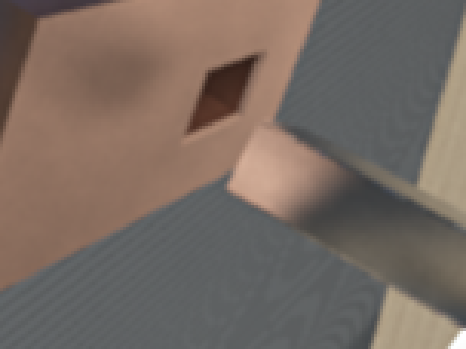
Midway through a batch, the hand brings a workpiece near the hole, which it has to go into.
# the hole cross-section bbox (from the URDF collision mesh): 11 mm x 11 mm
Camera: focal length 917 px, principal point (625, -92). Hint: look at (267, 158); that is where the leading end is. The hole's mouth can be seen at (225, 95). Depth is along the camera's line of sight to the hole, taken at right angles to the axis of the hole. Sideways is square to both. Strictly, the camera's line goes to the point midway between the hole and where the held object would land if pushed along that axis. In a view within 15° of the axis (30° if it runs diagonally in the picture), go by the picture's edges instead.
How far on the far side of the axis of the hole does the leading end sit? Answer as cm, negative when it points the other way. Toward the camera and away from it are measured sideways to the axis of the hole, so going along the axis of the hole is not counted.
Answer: -0.37

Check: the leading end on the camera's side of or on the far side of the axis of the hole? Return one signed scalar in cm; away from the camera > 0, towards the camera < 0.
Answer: -0.37

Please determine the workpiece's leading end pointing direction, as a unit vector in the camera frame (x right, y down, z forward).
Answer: [-0.87, -0.29, 0.39]

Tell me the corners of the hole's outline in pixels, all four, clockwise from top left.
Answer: (210, 74), (263, 54), (240, 115), (185, 140)

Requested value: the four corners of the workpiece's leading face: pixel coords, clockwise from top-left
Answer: (260, 119), (306, 127), (273, 195), (224, 191)

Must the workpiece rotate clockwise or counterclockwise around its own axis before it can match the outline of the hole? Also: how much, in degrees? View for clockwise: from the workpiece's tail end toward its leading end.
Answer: counterclockwise, 22.8°

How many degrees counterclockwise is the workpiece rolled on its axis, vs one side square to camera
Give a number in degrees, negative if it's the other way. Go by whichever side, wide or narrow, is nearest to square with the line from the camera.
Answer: 12.6

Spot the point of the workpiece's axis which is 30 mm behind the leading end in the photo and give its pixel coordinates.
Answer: (442, 255)

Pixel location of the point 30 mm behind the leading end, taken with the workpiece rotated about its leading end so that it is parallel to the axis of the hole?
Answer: (447, 277)

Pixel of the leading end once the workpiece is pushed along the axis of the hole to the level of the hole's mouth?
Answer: (197, 112)

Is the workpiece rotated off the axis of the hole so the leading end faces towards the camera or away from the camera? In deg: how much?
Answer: away, 12.5°

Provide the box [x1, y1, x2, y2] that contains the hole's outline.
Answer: [185, 54, 263, 140]

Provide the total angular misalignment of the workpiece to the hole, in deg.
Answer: 13.0°
